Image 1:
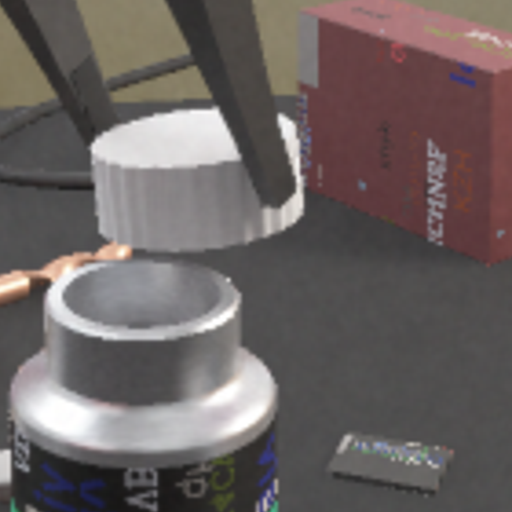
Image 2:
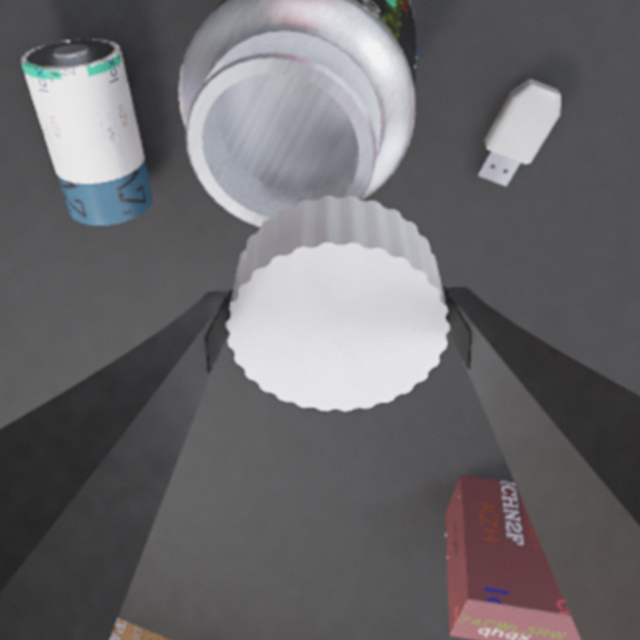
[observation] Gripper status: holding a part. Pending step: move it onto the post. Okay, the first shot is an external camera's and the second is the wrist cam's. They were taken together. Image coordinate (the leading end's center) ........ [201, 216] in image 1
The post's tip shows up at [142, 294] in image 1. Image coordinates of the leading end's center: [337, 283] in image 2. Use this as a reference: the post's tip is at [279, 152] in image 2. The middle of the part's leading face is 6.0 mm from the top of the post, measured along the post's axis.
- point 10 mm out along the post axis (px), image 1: [141, 254]
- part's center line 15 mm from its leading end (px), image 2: [337, 319]
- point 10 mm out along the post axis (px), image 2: [272, 171]
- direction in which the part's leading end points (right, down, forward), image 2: [0.00, -0.60, 0.80]
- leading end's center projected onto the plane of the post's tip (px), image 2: [339, 270]
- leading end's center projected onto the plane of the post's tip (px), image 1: [201, 238]
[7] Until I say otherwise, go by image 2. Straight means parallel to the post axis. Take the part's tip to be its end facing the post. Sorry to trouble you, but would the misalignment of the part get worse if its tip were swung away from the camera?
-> Yes
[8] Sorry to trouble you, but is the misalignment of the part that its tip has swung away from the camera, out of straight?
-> Yes
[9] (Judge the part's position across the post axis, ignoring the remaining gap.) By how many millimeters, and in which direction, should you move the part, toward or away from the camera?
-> 31 mm toward the camera
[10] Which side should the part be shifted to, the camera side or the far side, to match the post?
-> The camera side, 31 mm.
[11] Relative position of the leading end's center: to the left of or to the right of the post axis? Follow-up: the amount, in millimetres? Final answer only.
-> 23 mm right
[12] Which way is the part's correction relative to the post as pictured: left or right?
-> Left
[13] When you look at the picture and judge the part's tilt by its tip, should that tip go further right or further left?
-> The tip should go further right.
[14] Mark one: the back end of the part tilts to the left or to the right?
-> right
